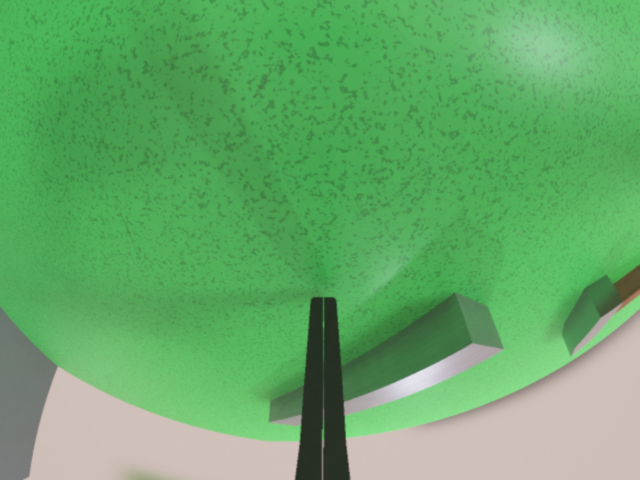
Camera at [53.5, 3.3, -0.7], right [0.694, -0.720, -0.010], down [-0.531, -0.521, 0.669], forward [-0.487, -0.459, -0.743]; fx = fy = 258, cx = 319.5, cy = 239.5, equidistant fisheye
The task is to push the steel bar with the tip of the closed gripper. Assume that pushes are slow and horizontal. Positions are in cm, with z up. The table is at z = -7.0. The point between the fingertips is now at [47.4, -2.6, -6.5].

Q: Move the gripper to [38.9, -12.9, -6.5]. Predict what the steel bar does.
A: It slides along with almost no turn.

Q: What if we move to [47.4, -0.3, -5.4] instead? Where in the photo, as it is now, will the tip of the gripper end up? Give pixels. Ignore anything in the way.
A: [271, 299]

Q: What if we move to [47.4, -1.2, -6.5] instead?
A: [294, 285]

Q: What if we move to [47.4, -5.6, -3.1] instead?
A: [375, 396]
